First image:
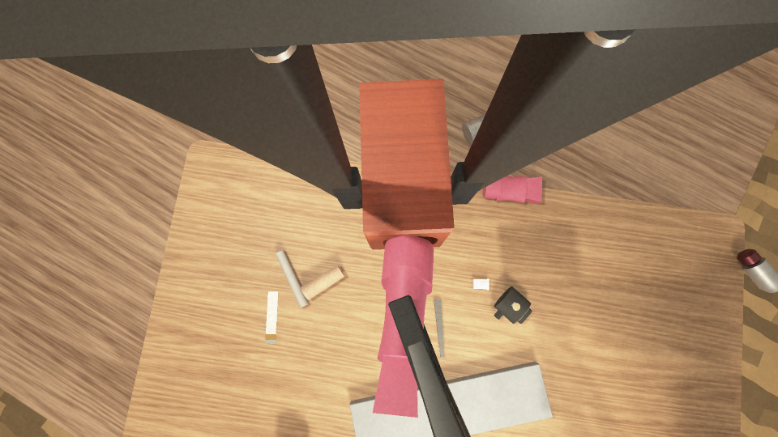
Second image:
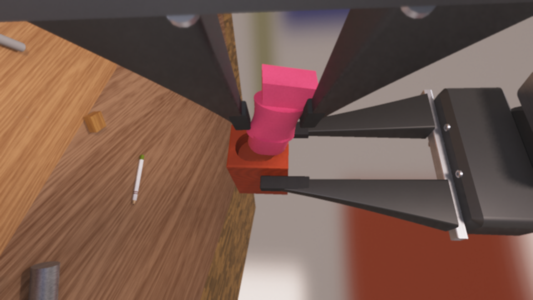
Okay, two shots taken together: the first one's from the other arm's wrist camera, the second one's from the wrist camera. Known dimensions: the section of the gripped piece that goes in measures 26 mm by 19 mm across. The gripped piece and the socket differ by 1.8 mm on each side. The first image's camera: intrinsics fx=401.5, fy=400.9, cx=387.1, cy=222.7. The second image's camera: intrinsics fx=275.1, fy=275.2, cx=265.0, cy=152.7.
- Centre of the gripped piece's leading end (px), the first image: [409, 248]
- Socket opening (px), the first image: [410, 242]
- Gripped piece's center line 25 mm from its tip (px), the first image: [405, 310]
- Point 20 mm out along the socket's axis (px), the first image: [412, 290]
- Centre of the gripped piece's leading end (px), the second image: [266, 143]
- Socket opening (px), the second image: [256, 146]
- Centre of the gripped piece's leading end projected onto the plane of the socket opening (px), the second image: [267, 145]
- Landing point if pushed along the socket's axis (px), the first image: [409, 239]

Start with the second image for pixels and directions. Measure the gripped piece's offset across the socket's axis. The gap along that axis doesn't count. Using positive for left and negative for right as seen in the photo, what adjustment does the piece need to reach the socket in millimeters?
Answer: +7.2 mm

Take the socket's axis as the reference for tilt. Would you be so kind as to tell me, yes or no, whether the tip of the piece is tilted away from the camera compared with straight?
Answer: No

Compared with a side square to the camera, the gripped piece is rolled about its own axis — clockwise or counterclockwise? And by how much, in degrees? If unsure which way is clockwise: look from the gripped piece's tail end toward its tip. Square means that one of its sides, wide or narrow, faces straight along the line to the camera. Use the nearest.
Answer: 18.3° counterclockwise

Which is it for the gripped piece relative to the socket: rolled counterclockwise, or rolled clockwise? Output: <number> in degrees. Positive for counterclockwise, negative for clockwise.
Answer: 4.6

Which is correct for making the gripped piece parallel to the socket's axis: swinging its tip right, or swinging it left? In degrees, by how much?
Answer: 15.4° right

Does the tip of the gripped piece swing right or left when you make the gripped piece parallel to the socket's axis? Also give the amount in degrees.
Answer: 15.4° right

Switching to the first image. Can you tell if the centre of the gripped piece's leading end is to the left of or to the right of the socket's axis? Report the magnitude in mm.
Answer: 0.2 mm left
